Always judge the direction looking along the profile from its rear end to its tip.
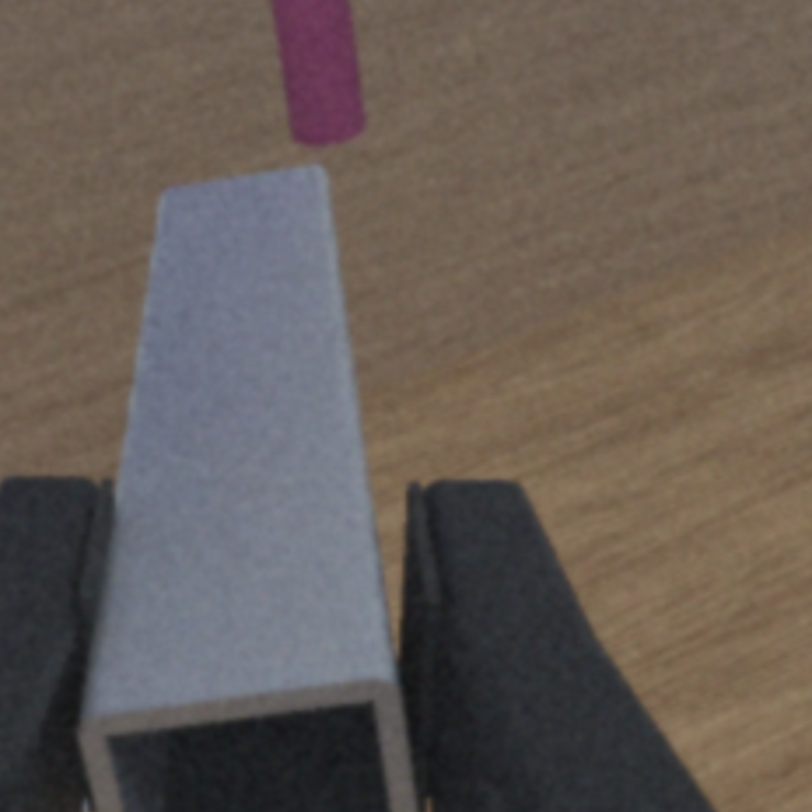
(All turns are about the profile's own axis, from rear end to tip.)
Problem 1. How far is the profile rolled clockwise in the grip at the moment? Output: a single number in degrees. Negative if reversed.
-10
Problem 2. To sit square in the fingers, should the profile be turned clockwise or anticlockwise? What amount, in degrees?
Clockwise, 10 degrees
